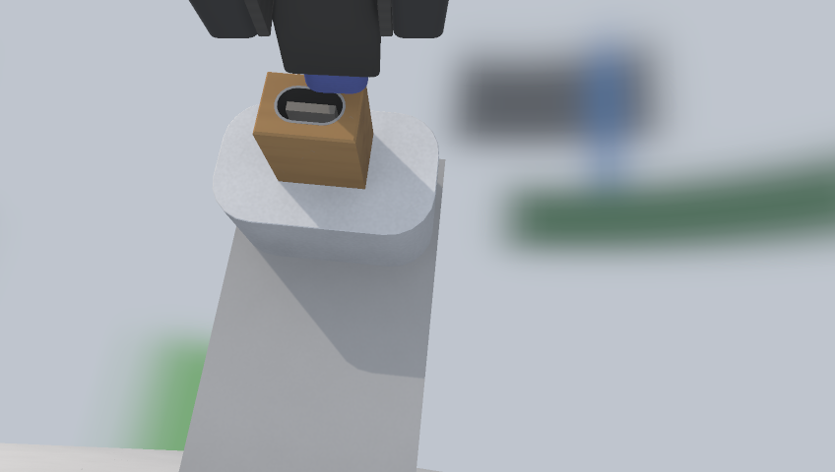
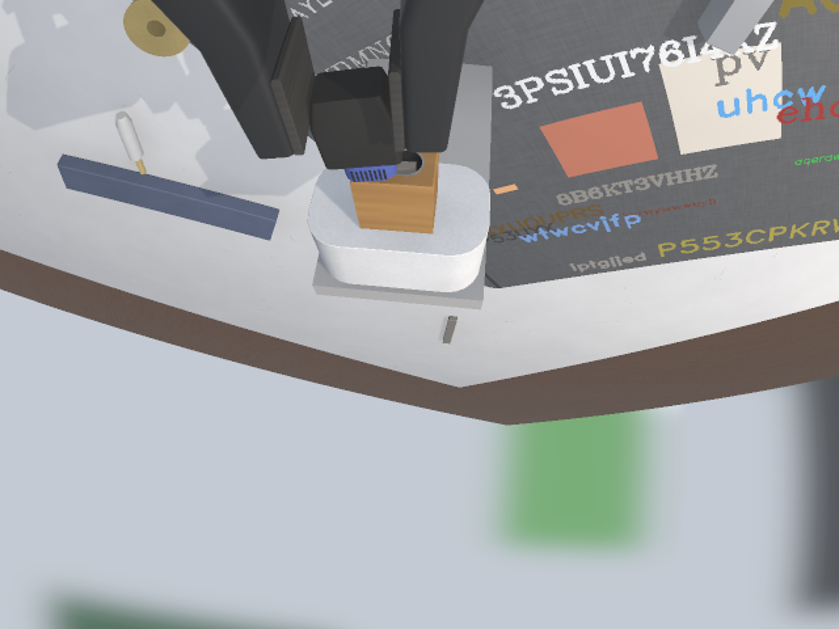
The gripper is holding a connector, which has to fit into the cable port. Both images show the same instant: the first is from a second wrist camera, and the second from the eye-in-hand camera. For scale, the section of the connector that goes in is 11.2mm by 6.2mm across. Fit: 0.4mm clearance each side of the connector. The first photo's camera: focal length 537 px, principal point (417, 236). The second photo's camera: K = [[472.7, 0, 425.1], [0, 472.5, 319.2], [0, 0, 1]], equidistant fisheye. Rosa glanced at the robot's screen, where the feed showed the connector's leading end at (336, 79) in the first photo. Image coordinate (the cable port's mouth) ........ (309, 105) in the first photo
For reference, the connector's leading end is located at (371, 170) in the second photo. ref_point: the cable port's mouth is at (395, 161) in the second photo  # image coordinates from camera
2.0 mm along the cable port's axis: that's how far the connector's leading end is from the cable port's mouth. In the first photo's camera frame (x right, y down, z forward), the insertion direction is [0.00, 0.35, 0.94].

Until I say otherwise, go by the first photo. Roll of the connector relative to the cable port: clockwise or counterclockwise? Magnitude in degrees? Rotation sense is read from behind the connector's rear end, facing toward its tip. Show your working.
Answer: Across its tip, its midline runs from (305, 78) to (367, 81)
Matched to the cable port, that would run from (305, 75) to (367, 83)
So it's rolled about 6° counterclockwise
=> 6° counterclockwise
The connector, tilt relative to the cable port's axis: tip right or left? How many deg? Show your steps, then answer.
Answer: Tip at (336, 79)
10 mm back along its center line: (332, 40)
If it were straight, that would be at (328, 41)
The difference has a component of 4.8 px right
At about 6.19 px/mm, that's 4.8 / 6.19 = 0.8 mm
Its rear end leans asin(0.8 / 10) = 5° that way, so its tip points left
=> 5° left
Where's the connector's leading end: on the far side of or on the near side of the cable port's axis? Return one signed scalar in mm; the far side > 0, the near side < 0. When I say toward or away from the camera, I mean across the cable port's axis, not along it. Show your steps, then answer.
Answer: The first photo: tip at (336, 79), cable port at (309, 105)
The second photo: tip at (371, 170), cable port at (395, 161)
Let g be the gap along the axis, d the offset away from the first photo's camera, and s the offset to the right in the first photo
s ≈ 5.9 mm
In the first photo it looks 2.9 mm out along the axis: 0.58 g + 0.81 d - 0.04 s = 2.9
In the second photo it looks -1.4 mm out along the axis: 0.64 g - 0.76 d - 0.14 s = -1.4
Solving: g = 2.0 mm, d = 2.4 mm
=> +2.4
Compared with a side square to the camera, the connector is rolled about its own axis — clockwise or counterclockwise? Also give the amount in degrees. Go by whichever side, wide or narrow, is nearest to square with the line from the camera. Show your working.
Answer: Across its tip, its midline runs from (305, 78) to (367, 81)
Square to the camera, that would run from (305, 81) to (367, 77)
So it's rolled about 8° clockwise
=> 8° clockwise
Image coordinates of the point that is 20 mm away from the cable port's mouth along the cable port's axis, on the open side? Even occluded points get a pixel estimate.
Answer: (283, 26)
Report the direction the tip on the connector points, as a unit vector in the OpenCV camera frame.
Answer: [-0.08, 0.36, 0.93]
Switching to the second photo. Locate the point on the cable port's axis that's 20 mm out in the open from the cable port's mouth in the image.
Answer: (390, 96)
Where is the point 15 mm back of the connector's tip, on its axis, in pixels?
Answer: (358, 123)
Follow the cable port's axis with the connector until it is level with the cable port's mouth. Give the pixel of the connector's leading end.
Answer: (372, 176)
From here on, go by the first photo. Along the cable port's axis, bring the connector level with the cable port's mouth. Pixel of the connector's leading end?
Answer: (338, 86)
